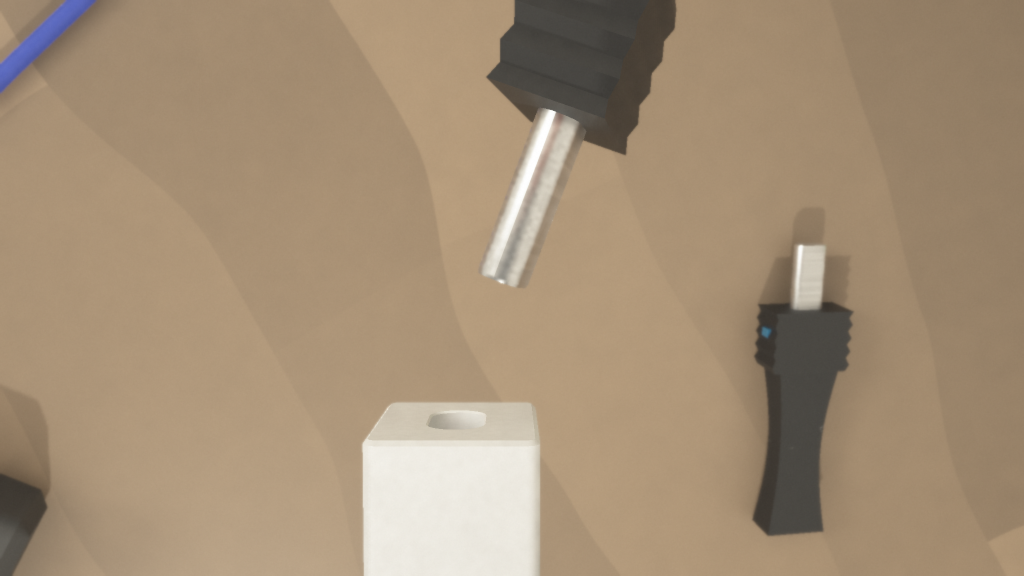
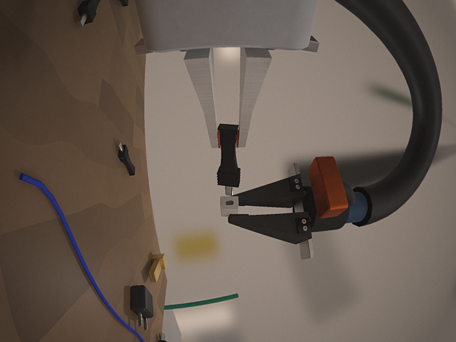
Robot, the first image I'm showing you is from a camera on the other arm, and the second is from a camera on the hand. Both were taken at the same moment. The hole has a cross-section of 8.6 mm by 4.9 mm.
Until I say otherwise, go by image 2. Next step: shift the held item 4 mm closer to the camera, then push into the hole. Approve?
Not yet. Tilt the held item's back end 20.7° closer to the camera, pivoting on its tip. Twist it 12.4° counterclockwise, as seen from its back end. Then make that move, and guide it straight in.
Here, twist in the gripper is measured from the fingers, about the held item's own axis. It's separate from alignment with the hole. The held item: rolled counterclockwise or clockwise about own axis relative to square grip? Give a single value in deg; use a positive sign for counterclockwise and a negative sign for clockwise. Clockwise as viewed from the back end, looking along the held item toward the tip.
-12.3
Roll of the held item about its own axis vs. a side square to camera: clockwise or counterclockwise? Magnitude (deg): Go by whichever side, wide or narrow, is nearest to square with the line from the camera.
Unclear from this view: probably between 31.0° clockwise and 2.0° counterclockwise. I'd look again from closer, or from another side.
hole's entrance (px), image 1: (456, 419)
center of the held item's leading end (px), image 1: (502, 280)
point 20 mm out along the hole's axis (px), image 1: (456, 196)
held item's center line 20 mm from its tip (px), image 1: (582, 69)
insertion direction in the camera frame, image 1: [0.00, 1.00, 0.06]
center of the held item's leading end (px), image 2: (229, 194)
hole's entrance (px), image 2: (229, 202)
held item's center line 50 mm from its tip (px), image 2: (228, 150)
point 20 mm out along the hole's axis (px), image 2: (229, 195)
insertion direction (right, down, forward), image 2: [0.01, 0.50, 0.86]
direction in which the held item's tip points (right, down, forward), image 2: [0.01, 0.78, 0.63]
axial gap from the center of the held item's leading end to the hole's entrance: 13 mm
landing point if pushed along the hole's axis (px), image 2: (229, 199)
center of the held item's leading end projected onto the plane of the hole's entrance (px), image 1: (502, 419)
